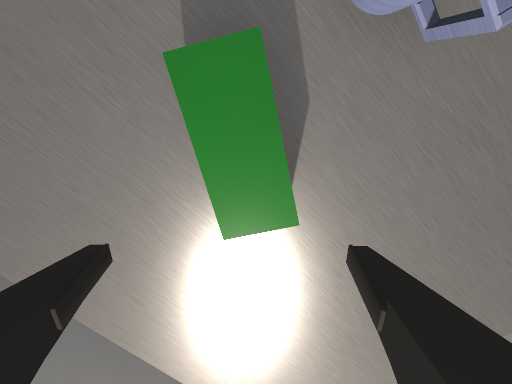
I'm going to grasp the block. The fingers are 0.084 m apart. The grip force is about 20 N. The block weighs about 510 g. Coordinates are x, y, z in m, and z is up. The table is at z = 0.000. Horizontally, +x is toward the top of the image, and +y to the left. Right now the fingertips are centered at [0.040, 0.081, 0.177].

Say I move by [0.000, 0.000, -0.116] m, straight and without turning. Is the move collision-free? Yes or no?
Yes

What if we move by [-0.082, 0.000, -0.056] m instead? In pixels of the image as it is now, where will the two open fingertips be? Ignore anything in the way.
[177, 306] and [306, 306]

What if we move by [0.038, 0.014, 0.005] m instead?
[25, 153] and [318, 154]

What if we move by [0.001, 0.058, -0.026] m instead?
[6, 213] and [197, 214]

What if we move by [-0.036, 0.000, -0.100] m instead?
[185, 211] and [301, 212]

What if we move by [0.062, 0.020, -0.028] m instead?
[55, 61] and [290, 61]

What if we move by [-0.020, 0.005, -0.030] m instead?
[138, 249] and [312, 249]
